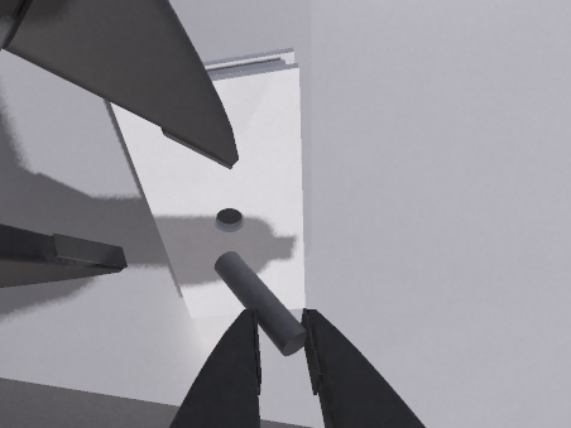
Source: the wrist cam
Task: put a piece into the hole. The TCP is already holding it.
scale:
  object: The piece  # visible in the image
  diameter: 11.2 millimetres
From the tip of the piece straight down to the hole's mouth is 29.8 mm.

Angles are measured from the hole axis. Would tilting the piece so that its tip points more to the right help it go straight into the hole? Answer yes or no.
yes
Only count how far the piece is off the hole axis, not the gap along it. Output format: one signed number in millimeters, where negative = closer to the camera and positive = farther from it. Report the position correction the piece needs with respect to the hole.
3.1
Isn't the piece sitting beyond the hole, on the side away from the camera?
No
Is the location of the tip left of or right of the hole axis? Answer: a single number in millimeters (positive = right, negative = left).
-0.8
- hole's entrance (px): (229, 220)
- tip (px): (226, 262)
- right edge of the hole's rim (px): (242, 220)
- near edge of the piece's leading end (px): (226, 252)
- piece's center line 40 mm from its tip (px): (288, 334)
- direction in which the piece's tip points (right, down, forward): [-0.52, -0.61, 0.60]
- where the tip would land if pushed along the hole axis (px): (227, 215)
